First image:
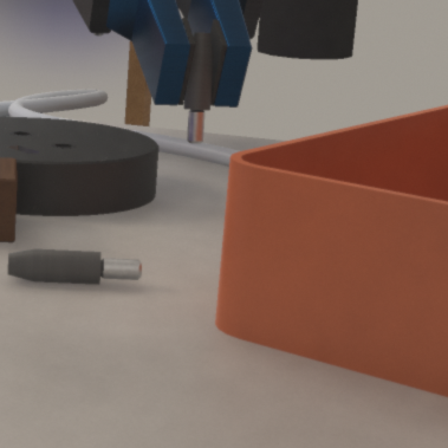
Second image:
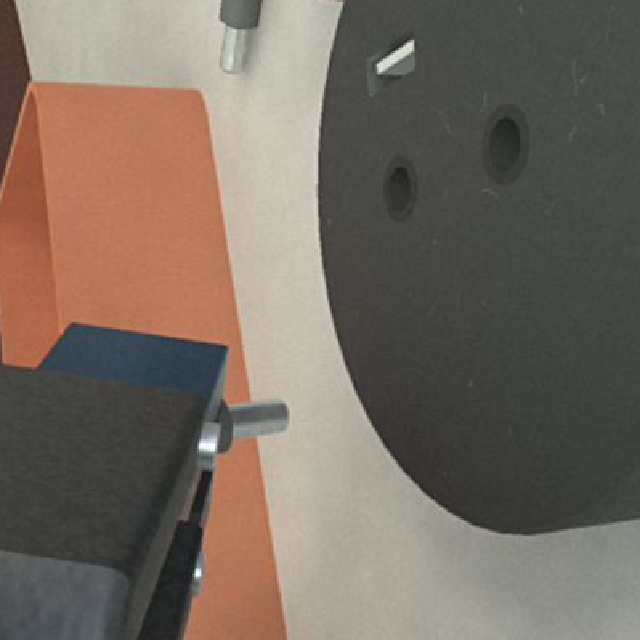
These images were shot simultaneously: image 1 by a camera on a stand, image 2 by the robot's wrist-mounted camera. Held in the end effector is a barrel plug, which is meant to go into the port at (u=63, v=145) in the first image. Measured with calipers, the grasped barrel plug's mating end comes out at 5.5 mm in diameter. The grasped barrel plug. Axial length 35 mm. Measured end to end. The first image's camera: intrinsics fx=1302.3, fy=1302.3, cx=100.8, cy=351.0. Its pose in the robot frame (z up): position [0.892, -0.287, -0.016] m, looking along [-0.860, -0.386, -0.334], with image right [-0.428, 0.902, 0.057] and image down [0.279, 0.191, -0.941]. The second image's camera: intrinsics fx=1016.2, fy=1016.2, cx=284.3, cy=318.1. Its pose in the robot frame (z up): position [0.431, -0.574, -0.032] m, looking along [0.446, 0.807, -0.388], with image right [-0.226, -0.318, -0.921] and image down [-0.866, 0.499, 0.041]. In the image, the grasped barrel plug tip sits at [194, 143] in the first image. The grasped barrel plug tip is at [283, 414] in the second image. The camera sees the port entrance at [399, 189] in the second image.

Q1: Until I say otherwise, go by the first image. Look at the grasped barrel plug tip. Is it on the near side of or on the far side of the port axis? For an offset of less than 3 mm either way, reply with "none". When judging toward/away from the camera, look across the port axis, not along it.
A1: near side
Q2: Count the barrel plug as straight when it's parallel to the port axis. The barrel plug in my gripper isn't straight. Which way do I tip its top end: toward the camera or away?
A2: Toward the camera.
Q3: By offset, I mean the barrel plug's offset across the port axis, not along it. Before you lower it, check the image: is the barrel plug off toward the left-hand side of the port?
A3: No
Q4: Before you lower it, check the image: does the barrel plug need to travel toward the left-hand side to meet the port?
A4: Yes
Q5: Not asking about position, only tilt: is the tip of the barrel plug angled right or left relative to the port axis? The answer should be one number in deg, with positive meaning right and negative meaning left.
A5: +1
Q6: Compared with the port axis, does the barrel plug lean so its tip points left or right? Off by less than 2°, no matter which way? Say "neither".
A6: neither
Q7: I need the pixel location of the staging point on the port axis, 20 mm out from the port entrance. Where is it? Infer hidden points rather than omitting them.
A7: [66, 85]
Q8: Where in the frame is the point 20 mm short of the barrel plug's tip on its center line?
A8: [198, 81]
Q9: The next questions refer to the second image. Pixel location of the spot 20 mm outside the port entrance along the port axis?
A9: [256, 187]
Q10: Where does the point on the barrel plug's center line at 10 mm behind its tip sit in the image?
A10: [226, 423]
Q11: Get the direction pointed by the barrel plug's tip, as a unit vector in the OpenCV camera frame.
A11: [0.88, -0.09, 0.47]
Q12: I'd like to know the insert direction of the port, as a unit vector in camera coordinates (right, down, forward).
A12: [0.92, -0.04, 0.39]
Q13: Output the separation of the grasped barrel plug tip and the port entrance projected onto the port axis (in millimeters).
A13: 5 mm
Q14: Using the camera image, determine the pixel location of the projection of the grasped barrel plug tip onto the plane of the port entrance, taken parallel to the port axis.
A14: [311, 411]
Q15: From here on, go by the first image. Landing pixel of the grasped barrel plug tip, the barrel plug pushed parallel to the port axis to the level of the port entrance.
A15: [193, 157]
